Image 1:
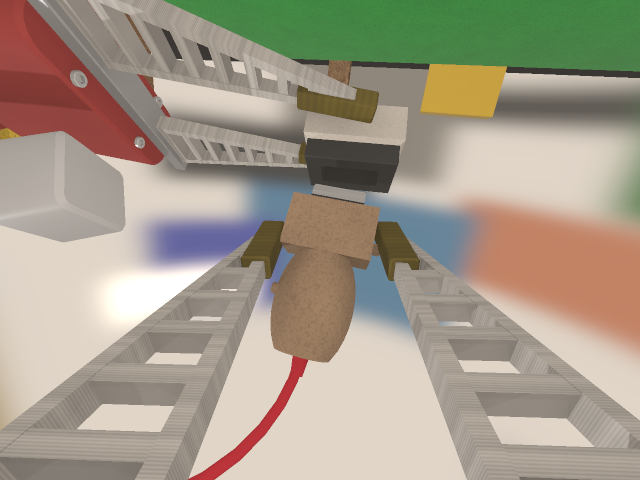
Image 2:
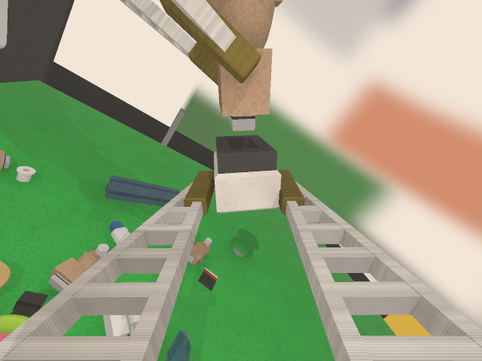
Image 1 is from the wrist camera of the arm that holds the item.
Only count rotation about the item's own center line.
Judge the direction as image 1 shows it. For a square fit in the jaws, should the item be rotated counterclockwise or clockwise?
Clockwise
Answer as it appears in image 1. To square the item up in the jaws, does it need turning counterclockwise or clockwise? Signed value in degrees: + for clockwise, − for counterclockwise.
2.7
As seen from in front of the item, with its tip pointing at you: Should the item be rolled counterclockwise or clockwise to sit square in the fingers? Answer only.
Counterclockwise
